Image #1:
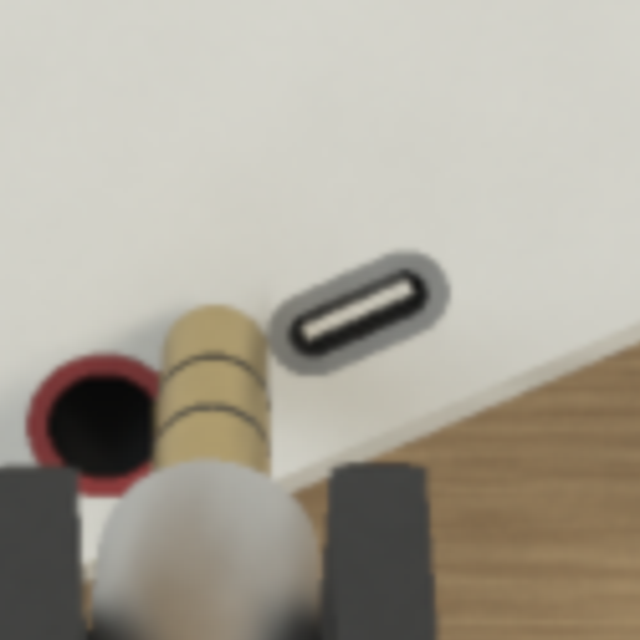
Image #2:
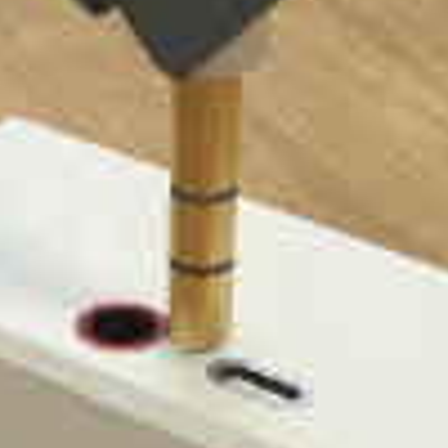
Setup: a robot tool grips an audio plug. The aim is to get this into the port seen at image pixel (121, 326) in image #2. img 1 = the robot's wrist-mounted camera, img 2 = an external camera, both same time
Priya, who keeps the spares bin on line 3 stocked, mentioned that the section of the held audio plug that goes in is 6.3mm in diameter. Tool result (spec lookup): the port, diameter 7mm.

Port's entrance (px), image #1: (104, 426)
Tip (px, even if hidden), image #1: (215, 349)
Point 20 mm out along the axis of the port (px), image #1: (99, 567)
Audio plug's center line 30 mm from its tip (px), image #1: (207, 562)
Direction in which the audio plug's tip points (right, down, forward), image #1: [0.02, -0.45, 0.89]
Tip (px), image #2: (198, 342)
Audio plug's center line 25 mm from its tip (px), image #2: (205, 105)
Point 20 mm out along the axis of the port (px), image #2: (125, 145)
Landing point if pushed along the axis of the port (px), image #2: (198, 346)
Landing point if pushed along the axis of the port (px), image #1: (215, 346)
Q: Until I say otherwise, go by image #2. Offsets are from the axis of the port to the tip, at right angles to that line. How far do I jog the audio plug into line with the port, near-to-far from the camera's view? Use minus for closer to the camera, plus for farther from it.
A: +3 mm
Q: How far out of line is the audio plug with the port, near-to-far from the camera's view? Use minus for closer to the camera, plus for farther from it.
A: -3 mm
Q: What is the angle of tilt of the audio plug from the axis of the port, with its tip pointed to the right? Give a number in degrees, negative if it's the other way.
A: 0.8
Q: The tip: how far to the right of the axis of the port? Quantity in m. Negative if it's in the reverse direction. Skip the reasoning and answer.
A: 0.008
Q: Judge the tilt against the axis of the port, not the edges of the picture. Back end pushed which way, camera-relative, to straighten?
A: Toward the camera.
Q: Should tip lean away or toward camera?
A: away
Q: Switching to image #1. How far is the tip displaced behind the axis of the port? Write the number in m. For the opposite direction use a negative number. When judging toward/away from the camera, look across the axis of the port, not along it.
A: -0.005
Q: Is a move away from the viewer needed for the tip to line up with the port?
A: Yes
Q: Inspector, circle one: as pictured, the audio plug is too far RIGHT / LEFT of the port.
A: Right
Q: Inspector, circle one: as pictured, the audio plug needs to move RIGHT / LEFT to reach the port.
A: Left
